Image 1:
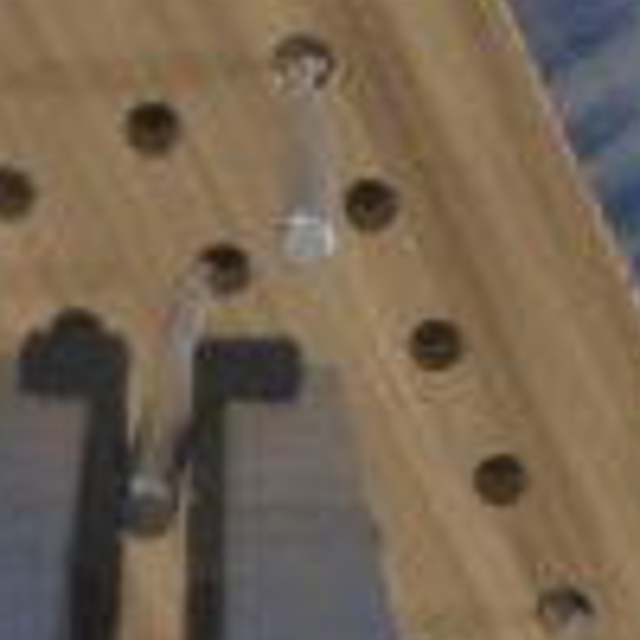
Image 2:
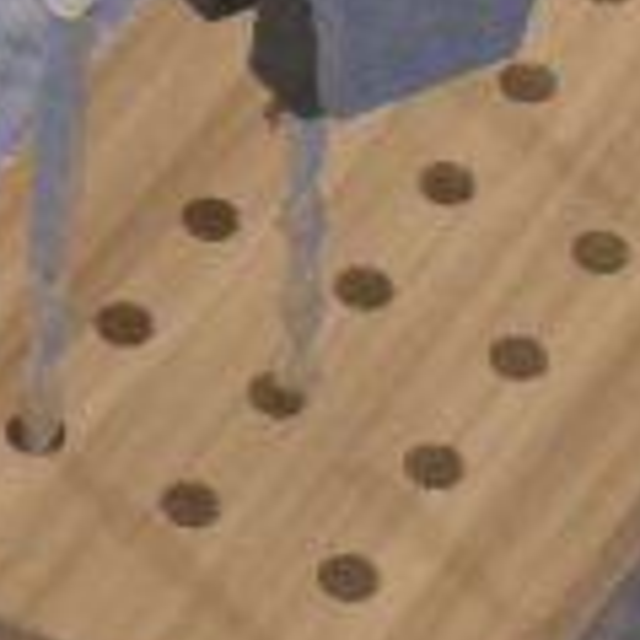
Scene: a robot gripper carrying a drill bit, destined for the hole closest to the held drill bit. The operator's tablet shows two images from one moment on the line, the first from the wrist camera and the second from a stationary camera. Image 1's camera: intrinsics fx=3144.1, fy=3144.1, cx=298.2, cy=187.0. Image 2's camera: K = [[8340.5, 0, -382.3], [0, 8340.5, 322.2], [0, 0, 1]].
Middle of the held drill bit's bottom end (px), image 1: [197, 283]
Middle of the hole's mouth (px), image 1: [222, 270]
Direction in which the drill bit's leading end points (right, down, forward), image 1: [0.02, -0.21, 0.98]
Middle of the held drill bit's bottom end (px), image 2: [296, 381]
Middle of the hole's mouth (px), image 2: [278, 395]
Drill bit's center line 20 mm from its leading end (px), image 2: [300, 185]
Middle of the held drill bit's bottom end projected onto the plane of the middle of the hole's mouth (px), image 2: [293, 411]
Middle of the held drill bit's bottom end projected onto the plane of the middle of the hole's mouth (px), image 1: [198, 269]

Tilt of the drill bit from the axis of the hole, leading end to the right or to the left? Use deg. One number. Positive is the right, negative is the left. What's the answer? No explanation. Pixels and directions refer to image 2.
3

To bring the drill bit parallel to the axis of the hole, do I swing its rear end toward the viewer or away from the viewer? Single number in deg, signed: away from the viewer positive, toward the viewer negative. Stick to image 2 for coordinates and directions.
5

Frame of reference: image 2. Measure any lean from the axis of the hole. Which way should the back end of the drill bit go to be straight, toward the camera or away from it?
Away from the camera, by 5°.

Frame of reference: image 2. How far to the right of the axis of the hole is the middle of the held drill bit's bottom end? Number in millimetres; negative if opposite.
1.1

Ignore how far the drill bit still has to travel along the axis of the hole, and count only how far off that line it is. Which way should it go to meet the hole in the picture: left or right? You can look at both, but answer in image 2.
Left

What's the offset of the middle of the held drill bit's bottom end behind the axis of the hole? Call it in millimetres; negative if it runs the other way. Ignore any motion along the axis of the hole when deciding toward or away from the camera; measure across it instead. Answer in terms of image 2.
-1.3
